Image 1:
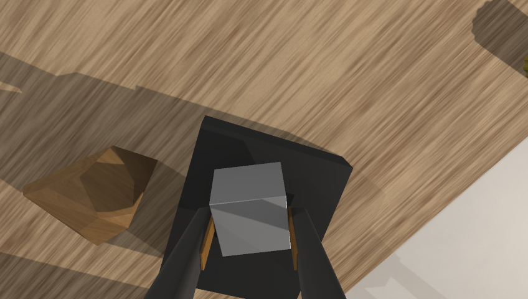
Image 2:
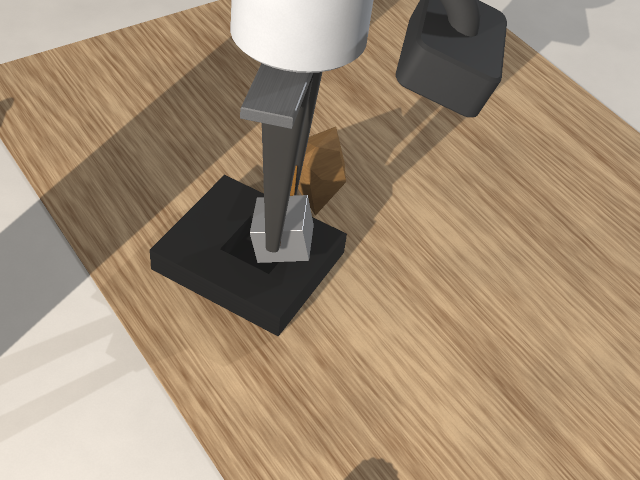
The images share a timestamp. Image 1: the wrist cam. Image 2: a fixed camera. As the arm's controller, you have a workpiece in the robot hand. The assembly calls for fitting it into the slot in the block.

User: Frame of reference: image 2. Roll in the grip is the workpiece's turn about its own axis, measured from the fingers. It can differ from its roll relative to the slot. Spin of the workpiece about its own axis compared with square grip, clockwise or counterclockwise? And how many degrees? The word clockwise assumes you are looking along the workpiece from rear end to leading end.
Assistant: Counterclockwise, 6°
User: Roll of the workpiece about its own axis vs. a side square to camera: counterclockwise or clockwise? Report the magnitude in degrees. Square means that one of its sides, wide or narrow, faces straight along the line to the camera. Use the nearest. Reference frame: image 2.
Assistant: Clockwise, 15°
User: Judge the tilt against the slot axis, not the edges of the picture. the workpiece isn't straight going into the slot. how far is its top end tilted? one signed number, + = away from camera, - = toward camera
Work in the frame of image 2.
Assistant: +4°
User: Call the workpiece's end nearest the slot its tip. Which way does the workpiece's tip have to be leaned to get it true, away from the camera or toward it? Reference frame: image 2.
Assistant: Away
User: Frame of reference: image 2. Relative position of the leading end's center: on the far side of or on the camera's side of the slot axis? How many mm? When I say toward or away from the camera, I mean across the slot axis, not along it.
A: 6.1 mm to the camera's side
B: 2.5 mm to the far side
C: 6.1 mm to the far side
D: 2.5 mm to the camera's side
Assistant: D
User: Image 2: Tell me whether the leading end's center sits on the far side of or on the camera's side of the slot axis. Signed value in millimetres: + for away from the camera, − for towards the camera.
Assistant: -2.5
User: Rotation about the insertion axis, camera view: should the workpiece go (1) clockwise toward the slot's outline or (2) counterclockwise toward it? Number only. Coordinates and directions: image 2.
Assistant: 1
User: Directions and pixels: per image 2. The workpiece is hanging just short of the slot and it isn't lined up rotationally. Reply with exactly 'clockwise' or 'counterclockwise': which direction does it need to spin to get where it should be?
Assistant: clockwise
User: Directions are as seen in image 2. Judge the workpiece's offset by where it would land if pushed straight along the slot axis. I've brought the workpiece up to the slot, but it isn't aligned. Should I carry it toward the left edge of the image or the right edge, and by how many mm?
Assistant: The left edge, 14.7 mm
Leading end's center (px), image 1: (251, 191)
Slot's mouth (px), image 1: (252, 215)
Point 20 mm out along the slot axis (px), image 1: (254, 239)
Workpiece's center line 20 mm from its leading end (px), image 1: (252, 222)
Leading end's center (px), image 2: (286, 243)
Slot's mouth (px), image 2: (259, 243)
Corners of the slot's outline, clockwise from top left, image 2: (251, 214), (299, 238), (268, 274), (219, 249)
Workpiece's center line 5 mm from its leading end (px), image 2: (284, 237)
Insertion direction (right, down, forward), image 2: [-0.09, 0.67, 0.74]
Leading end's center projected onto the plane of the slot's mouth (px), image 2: (285, 248)
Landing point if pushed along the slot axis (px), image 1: (251, 187)
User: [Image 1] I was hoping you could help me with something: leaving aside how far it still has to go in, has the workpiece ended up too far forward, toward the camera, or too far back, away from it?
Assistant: forward
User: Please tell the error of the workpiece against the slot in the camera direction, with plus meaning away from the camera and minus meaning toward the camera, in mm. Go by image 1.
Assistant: -14.9 mm
